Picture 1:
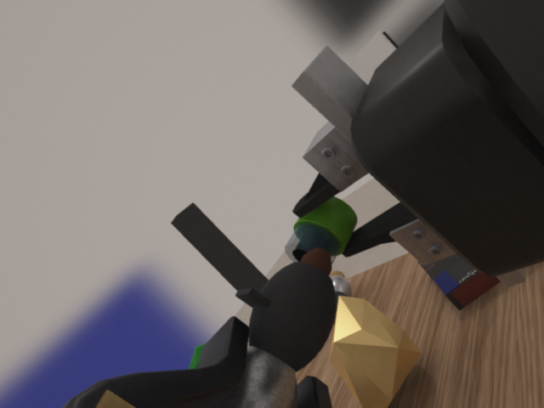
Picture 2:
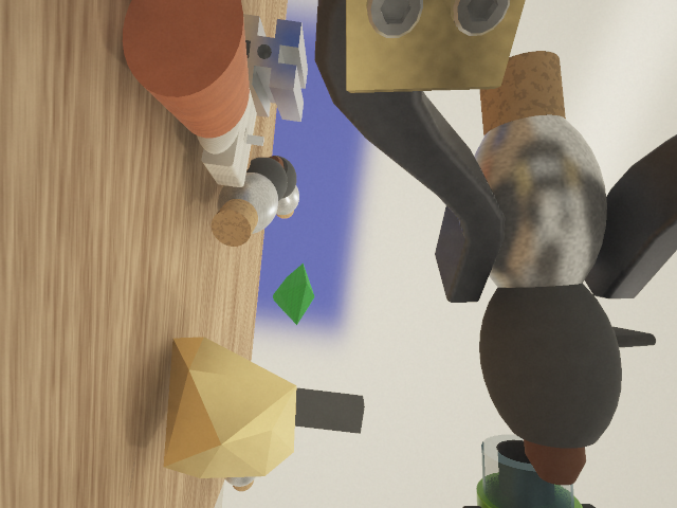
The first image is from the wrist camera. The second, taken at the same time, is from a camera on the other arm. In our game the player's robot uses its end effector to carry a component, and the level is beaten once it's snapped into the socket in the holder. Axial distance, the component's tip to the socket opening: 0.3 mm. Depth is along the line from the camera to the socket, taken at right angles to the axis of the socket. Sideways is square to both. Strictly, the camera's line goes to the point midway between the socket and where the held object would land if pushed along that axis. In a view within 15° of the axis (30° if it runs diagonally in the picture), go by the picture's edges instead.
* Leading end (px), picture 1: [321, 253]
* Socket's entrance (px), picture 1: [306, 259]
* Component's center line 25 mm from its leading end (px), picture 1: [290, 320]
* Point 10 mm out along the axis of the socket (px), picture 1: [294, 281]
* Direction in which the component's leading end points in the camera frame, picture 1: [0.46, -0.74, 0.49]
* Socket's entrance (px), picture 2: [524, 451]
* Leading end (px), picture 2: [556, 476]
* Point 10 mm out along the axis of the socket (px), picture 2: [522, 406]
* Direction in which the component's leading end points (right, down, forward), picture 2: [0.07, 1.00, -0.05]
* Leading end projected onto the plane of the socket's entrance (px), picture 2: [556, 477]
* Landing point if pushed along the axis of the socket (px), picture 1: [322, 252]

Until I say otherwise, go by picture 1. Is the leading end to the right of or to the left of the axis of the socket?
Right

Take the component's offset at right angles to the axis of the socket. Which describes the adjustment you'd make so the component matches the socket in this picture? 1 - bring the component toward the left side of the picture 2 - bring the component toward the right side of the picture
1

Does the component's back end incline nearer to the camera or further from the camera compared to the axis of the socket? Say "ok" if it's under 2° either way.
ok

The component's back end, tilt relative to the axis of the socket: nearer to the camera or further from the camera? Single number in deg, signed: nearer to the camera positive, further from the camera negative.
-1

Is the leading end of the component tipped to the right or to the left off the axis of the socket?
Left

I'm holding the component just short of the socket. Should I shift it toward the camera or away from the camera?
I should shift it away from the camera.

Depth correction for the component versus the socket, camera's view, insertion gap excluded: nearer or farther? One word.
farther
